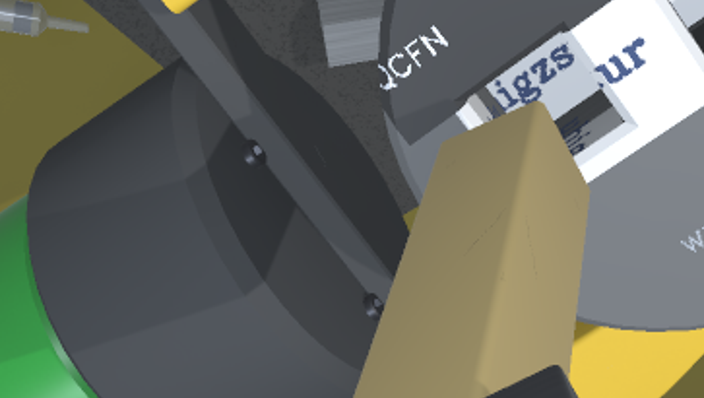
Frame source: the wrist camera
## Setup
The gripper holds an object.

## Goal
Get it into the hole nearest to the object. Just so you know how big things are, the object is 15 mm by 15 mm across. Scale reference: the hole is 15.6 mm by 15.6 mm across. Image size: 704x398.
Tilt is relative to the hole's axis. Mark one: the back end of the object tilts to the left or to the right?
left
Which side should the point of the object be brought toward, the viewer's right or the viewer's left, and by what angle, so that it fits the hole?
The viewer's left, 9°
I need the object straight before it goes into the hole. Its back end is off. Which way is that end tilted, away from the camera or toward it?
Away from the camera.
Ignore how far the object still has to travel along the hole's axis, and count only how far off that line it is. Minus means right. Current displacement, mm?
5.0 mm
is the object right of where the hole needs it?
no
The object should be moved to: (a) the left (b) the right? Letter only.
b
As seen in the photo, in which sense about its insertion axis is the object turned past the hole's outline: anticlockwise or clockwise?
clockwise
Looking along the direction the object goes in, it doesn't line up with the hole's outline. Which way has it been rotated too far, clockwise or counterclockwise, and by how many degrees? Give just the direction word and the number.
clockwise 8
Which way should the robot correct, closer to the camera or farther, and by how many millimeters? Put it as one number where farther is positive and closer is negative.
-2.8 mm
